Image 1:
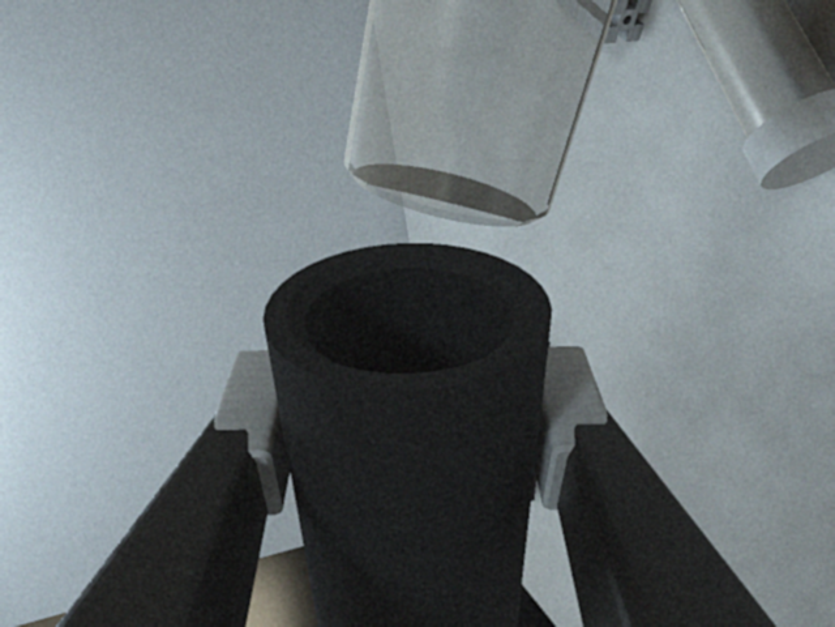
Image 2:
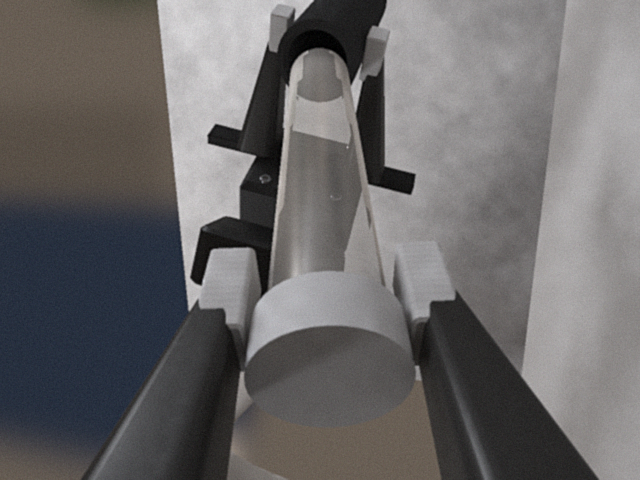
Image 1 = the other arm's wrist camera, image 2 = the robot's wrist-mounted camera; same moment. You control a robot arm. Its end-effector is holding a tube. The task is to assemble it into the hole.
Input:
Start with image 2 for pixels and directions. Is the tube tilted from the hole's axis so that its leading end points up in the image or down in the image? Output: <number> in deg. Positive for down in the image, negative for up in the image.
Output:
3
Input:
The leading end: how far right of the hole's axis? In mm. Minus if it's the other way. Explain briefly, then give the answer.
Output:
Leading end at (319,77), hole at (316,62)
Gap along the axis ≈ 12.1 mm
Pushed straight in, it lands at (327,65)
Its miss has a component of 10.6 px right
Scale that way ≈ 2.64 px/mm
Offset = 10.6 / 2.64 = 4.0 mm
Answer: 4.0
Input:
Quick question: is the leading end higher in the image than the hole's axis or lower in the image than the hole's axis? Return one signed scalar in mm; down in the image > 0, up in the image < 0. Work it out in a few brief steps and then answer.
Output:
Leading end at (319,77), hole at (316,62)
Gap along the axis ≈ 12.1 mm
Pushed straight in, it lands at (327,65)
Its miss has a component of 1.2 px down in the image
Scale that way ≈ 2.72 px/mm
Offset = 1.2 / 2.72 = 0.4 mm
Answer: 0.4
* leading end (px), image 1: (445,192)
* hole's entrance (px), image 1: (407,301)
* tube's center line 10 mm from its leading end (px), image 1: (471,85)
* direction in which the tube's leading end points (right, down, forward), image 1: [-0.22, 0.88, 0.43]
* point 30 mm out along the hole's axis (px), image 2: (294,96)
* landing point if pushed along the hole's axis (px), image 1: (445,299)
